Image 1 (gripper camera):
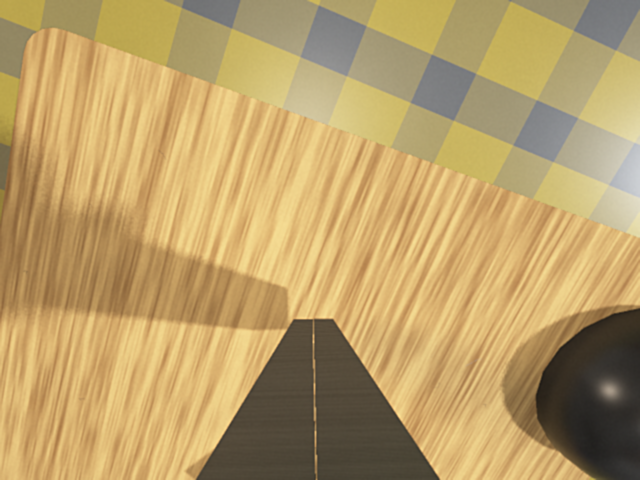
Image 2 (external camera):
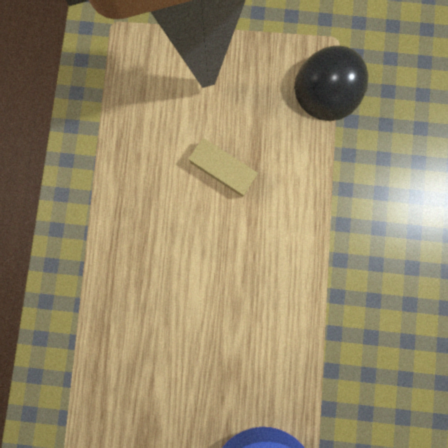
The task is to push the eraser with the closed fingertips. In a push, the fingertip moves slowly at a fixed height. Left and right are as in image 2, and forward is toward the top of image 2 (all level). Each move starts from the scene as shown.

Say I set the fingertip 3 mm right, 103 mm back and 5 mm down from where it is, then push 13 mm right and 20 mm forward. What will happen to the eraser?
It slides, and turns counterclockwise by about 25° (seen from above).

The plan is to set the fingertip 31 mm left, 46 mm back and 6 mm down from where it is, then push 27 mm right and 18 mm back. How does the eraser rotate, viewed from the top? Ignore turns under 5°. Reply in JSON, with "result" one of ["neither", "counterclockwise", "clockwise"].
{"result": "neither"}

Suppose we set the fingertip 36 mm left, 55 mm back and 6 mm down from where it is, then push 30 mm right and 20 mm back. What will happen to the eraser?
It slides, and turns counterclockwise by about 10° (seen from above).

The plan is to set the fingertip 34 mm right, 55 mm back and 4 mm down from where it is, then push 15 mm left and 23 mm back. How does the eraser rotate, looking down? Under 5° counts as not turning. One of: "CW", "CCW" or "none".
CW

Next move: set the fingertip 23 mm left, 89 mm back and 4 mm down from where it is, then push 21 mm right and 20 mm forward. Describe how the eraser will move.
It slides, and turns clockwise by about 25° (seen from above).

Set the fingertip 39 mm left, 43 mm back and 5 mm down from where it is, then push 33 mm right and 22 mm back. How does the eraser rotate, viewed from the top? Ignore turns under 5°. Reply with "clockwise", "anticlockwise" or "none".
none

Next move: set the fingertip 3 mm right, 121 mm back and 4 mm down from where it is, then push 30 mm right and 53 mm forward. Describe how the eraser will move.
It slides, and turns counterclockwise by about 60° (seen from above).

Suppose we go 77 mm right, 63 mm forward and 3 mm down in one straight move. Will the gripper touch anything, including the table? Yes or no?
No

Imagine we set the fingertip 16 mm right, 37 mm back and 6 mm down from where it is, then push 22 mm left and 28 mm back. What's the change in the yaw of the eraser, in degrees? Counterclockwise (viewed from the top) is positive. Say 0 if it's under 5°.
33

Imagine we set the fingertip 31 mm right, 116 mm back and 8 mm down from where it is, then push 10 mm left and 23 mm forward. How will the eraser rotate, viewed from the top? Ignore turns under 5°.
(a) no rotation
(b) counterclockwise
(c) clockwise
b
